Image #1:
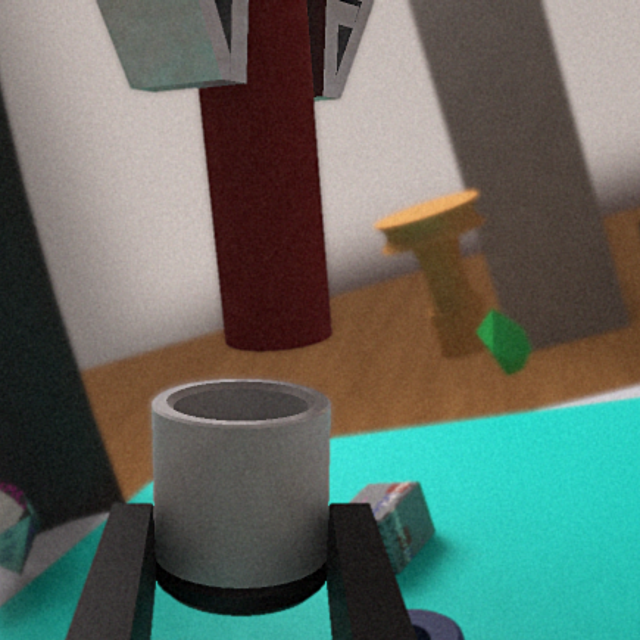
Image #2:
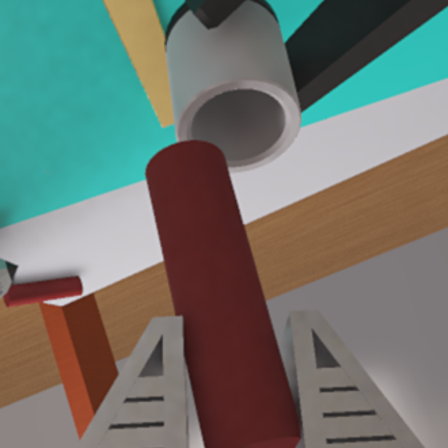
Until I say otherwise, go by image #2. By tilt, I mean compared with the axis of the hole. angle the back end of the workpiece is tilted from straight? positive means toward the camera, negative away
-3.5°

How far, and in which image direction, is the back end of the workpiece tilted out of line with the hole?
5.2° to the right

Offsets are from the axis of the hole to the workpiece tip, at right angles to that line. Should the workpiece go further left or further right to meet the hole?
right

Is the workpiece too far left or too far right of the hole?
left

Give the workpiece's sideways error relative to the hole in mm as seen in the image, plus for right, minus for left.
-12 mm

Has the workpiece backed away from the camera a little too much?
Yes

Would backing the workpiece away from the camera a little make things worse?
Yes
